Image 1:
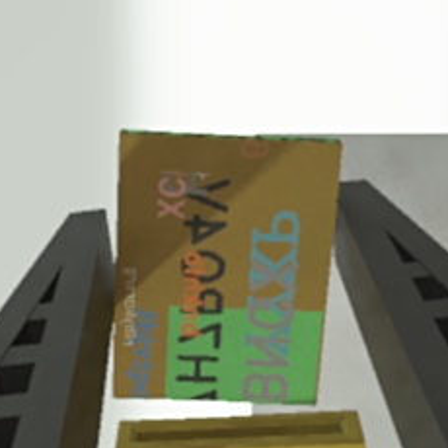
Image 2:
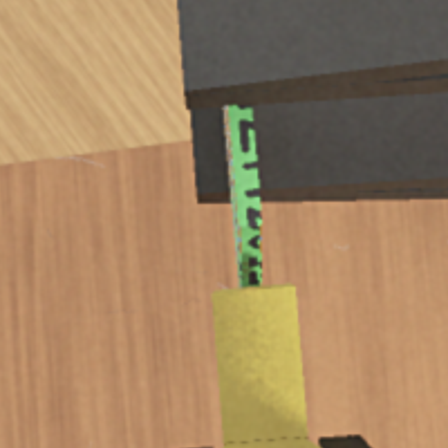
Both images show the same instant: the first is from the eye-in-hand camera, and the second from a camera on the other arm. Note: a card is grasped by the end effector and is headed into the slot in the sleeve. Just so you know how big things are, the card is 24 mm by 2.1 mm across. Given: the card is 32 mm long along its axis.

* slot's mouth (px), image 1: (238, 429)
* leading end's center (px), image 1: (214, 398)
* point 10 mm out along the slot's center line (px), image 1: (234, 353)
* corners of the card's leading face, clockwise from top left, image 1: (112, 390), (314, 397), (316, 406), (111, 399)
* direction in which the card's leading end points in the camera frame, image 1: [-0.05, 0.94, 0.35]
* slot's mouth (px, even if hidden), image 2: (256, 326)
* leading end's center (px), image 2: (251, 278)
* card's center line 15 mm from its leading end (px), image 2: (238, 138)
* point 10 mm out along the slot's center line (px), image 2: (248, 229)
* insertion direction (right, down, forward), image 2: [0.08, 0.99, -0.09]
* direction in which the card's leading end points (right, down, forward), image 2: [0.08, 0.98, -0.20]
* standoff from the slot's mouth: 4 mm
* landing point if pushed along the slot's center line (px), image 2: (254, 319)
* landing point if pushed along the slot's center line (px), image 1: (215, 429)

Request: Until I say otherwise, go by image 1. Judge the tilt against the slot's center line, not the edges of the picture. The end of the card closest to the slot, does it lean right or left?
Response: It leans left.

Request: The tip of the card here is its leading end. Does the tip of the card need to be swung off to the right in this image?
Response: Yes.

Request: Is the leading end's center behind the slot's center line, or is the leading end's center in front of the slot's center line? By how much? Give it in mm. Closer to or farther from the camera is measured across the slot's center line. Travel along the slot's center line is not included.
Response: 0 mm

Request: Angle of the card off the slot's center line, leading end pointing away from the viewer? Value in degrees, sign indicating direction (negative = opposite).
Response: -0.3

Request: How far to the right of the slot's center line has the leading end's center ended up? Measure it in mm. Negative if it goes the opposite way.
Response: -3

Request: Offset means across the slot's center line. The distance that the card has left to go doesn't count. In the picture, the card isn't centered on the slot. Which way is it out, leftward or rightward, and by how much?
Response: Leftward, 3 mm

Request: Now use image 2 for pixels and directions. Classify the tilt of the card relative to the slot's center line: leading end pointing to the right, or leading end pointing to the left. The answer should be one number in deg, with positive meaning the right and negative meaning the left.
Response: 0.4
